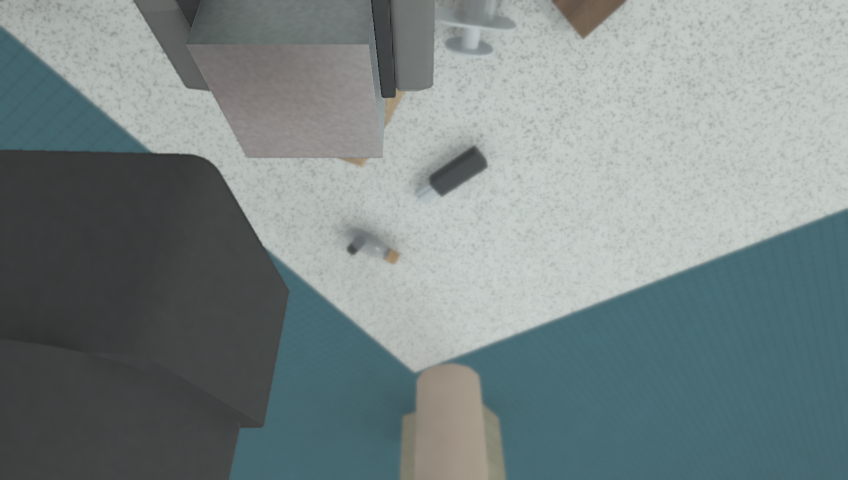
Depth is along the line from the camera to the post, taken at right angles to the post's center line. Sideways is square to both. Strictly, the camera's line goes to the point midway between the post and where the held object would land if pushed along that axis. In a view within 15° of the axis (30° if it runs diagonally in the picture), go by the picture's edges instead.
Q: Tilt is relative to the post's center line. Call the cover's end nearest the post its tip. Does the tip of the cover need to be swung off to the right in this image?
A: No.
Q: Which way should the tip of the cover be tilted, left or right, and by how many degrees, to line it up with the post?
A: Left, 2.9 degrees
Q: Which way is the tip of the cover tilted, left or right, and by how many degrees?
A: Right, 2.9 degrees
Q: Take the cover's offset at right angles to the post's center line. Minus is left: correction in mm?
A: 13.2 mm
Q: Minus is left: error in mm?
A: -13.2 mm
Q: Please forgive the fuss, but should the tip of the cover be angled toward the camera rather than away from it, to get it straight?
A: Yes
